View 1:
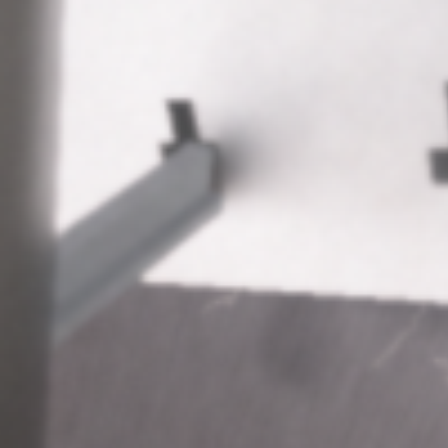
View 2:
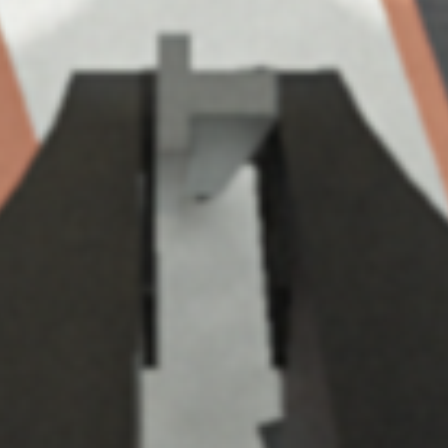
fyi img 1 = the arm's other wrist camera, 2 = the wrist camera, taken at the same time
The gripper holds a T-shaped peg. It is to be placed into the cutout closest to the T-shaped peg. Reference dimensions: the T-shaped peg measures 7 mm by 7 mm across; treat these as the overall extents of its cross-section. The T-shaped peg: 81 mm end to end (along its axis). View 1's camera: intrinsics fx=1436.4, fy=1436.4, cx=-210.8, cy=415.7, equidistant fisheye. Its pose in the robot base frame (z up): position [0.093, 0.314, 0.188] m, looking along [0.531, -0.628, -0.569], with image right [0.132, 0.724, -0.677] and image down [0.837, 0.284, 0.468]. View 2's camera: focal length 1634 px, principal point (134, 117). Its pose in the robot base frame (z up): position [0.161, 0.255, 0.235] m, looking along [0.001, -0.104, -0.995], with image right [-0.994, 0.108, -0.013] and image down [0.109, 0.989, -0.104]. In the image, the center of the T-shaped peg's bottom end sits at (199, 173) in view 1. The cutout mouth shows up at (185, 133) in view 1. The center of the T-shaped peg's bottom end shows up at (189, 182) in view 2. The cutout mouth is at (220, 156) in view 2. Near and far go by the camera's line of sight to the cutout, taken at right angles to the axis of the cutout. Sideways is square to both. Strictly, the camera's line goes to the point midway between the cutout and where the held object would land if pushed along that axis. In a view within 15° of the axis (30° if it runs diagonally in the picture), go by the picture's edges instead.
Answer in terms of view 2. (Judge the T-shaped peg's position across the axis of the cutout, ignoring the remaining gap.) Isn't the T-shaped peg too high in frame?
No

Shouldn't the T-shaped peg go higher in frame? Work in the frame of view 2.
Yes

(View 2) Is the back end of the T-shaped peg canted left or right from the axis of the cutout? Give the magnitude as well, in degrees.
0.0 deg

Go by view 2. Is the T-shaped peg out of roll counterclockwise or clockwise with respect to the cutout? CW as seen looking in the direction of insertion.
clockwise

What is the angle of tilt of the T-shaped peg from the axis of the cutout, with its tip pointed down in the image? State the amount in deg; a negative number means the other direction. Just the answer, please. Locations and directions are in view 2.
0.0
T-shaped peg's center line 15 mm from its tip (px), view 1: (129, 225)
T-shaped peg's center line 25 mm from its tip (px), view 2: (194, 165)
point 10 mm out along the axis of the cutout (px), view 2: (224, 148)
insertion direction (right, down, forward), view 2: [0.01, 0.10, 0.99]
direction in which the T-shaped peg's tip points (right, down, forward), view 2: [0.01, 0.10, 0.99]
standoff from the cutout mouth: 0.0014 m
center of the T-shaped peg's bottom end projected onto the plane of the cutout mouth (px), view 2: (188, 183)
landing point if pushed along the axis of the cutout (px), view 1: (205, 169)
